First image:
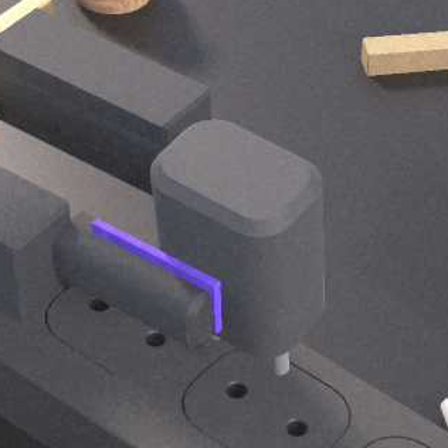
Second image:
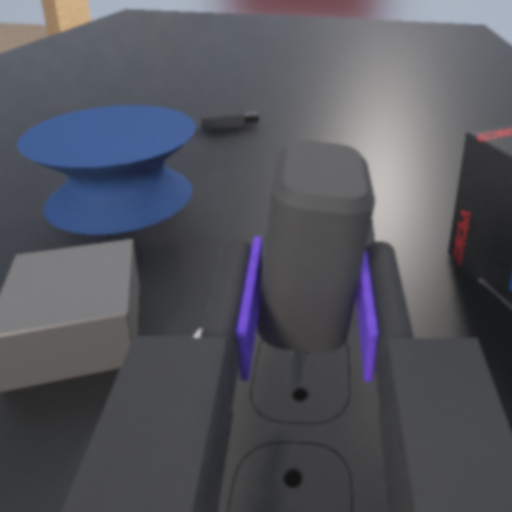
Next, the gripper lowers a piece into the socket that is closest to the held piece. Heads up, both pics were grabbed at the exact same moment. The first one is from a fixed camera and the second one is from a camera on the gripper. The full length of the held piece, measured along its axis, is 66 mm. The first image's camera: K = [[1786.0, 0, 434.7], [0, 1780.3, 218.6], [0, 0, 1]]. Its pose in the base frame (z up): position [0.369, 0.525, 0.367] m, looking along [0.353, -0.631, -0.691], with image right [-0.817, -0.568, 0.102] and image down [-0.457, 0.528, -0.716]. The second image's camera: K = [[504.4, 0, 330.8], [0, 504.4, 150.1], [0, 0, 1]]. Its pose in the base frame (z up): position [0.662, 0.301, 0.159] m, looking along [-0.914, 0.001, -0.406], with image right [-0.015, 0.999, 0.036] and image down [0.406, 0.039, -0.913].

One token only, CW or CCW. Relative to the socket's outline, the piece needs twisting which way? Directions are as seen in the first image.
CW
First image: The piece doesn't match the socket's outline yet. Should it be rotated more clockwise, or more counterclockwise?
It should be rotated more clockwise.
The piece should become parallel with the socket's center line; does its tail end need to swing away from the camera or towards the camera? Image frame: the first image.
away
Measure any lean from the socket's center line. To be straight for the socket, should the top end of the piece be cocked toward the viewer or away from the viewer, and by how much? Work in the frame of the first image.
Away from the viewer, 5°
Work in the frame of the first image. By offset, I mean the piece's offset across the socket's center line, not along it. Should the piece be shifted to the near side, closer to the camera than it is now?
Yes
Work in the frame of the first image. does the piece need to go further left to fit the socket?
no
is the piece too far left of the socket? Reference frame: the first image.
yes
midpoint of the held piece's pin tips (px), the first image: (248, 351)
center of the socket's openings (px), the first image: (266, 408)
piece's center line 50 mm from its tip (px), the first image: (239, 216)
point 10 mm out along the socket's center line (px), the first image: (268, 382)
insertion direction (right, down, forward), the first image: [-0.10, 0.72, 0.69]
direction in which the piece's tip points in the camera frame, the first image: [-0.04, 0.66, 0.75]
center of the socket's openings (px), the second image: (302, 370)
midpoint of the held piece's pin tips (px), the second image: (295, 355)
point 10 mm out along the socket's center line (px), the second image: (302, 347)
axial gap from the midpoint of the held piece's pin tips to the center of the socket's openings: 14 mm
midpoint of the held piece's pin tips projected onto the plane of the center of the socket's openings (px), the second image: (295, 389)
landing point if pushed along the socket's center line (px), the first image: (246, 389)
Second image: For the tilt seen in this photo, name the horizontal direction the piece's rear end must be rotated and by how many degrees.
Left, 6°
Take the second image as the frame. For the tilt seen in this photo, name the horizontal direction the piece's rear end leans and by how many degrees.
Right, 6°
